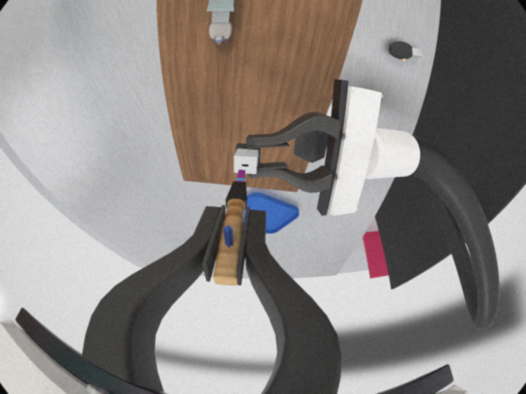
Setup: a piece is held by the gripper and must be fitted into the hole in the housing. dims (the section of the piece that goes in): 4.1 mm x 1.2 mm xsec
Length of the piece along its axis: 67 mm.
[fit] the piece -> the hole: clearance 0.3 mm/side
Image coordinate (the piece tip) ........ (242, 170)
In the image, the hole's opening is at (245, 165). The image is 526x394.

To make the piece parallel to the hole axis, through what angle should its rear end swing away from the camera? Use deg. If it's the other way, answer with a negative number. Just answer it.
-4.2
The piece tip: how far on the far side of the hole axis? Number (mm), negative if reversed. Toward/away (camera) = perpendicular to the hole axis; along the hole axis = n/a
-3
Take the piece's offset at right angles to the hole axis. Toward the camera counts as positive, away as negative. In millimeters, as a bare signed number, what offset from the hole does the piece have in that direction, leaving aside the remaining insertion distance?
3
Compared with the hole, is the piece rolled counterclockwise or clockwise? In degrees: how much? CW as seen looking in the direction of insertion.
Unclear from this view: probably between 10.0° clockwise and 30.0° counterclockwise. I'd look again from closer, or from another side.
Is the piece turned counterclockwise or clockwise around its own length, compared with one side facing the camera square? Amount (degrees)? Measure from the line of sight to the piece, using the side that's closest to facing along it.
Unclear from this view: probably between 14.0° clockwise and 26.0° counterclockwise. I'd look again from closer, or from another side.
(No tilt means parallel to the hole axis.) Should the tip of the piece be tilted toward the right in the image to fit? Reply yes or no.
yes
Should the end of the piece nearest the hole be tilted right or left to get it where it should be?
right
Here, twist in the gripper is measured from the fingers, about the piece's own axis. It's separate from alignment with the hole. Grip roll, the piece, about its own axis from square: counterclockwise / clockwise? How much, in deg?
Hard to tell from this view: somewhere between 26.0° clockwise and 15.0° counterclockwise. A closer look or another angle would help.
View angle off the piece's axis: 29.8°
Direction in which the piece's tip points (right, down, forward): [0.00, -0.60, 0.80]
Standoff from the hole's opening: 16 mm
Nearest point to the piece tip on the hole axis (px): (242, 176)
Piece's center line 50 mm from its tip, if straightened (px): (224, 230)
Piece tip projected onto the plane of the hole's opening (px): (245, 160)
